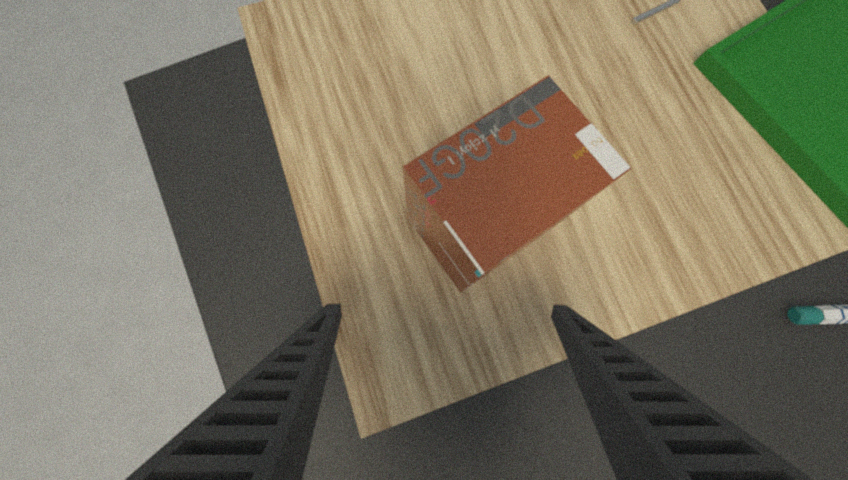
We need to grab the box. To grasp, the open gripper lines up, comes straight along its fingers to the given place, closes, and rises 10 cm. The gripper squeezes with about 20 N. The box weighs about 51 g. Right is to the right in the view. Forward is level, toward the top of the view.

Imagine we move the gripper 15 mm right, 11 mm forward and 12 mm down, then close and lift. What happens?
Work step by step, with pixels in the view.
Open fingertips: (388, 282) and (577, 283)
Their height above the table: 48 mm
Way in: clear.
The fingers overlap it by 1 mm from their tips.
They only catch its edge, so the first finger pushes it aside.
Answer: A finger catches its edge, and pushes it aside.
